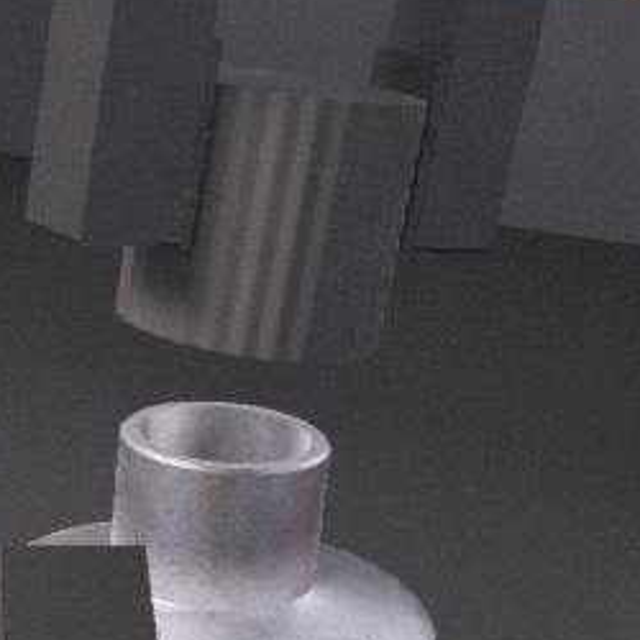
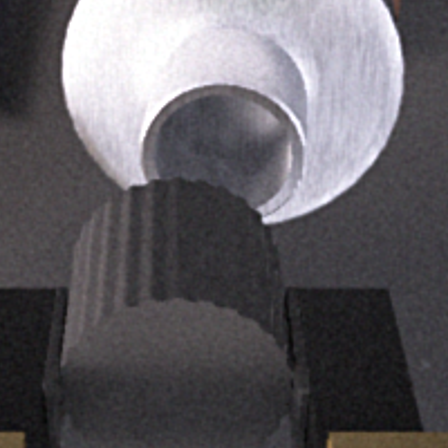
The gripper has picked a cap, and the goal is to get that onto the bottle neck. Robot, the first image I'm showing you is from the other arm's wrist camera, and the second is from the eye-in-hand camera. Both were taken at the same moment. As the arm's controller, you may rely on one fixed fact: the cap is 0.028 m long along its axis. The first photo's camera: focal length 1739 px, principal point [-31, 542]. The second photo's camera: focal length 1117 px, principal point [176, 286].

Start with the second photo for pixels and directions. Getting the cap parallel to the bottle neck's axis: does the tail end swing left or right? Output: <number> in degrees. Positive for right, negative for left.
-5
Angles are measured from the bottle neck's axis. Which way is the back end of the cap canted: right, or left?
It's canted right.
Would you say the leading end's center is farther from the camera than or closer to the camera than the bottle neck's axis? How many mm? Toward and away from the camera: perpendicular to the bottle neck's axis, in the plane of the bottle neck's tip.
10 mm farther
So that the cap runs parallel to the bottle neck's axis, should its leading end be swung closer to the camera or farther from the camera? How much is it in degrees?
1° closer
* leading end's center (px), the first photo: [245, 327]
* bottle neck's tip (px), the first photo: [224, 433]
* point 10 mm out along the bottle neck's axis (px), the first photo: [232, 358]
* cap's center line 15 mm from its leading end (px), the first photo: [268, 200]
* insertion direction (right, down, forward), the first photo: [-0.04, 0.92, 0.39]
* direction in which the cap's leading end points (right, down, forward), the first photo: [-0.12, 0.93, 0.35]
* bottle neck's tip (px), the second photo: [222, 157]
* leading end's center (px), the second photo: [176, 264]
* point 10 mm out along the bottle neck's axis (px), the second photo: [218, 191]
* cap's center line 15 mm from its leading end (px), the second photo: [176, 327]
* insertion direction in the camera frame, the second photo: [0.09, -0.60, 0.79]
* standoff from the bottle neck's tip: 17 mm
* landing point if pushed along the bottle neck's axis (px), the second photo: [185, 203]
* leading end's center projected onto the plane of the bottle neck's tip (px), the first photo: [231, 462]
